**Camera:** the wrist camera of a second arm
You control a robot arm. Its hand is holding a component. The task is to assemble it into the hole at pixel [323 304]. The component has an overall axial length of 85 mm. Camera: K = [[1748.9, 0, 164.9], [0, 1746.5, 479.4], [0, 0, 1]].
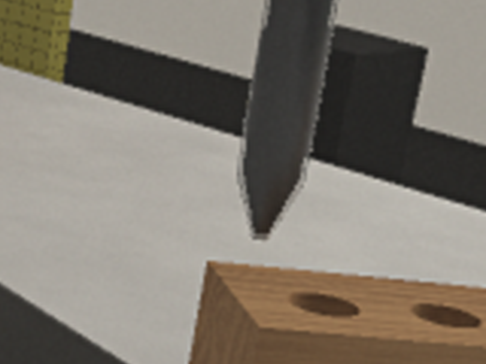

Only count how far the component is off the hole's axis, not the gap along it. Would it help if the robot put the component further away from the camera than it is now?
No
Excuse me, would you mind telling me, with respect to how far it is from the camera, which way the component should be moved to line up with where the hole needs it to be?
Nearer the camera
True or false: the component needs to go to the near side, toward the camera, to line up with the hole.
True
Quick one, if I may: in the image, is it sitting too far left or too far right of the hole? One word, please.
left
